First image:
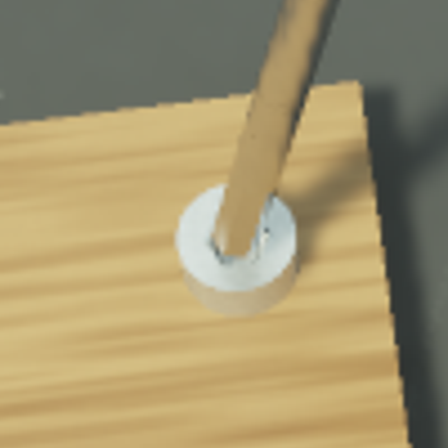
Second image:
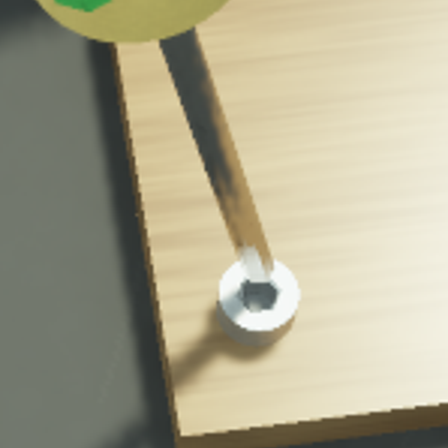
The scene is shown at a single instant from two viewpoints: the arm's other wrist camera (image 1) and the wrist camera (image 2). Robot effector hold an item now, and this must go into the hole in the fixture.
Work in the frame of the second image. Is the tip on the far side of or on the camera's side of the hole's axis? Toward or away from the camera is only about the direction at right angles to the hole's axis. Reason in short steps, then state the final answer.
The second image: tip at (259, 270), hole at (258, 293)
The first image: tip at (235, 238), hole at (236, 237)
Let g be the gap along the axis, d the offset away from the second image's camera, and s the offset to the right in the second image
s ≈ -0.4 mm
In the second image it looks 2.4 mm out along the axis: 0.43 g + 0.9 d = 2.4
In the first image it looks -0.1 mm out along the axis: 0.44 g - 0.84 d + 0.32 s = -0.1
Solving: g = 2.7 mm, d = 1.4 mm
So: far side

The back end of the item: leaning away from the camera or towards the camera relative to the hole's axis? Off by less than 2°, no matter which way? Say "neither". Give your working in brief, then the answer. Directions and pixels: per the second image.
Tip at (259, 270)
50 mm back along its center line: (181, 46)
If it were straight, that would be at (302, 25)
The difference has a component of 33.3 px towards the camera
At about 9.87 px/mm, that's 33.3 / 9.87 = 3.4 mm
Its back end leans asin(3.4 / 50) = 4° that way, so its tip points away from the camera
So: towards

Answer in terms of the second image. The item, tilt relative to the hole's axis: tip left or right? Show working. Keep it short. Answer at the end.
Tip at (259, 270)
50 mm back along its center line: (181, 46)
If it were straight, that would be at (302, 25)
The difference has a component of 115.7 px left
At about 11.23 px/mm, that's 115.7 / 11.23 = 10.3 mm
Its back end leans asin(10.3 / 50) = 12° that way, so its tip points right
So: right
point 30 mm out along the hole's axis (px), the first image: (202, 35)
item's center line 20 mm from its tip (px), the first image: (278, 103)
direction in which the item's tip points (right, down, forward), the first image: [-0.21, 0.35, 0.91]
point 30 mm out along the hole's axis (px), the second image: (282, 161)
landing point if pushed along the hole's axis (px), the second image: (257, 281)
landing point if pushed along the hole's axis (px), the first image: (238, 255)

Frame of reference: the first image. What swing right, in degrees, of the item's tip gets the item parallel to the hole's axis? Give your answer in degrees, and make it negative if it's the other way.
13

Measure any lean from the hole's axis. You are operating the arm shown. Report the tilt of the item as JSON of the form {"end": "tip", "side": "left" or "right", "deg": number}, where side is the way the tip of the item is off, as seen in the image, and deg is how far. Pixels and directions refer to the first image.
{"end": "tip", "side": "left", "deg": 13}
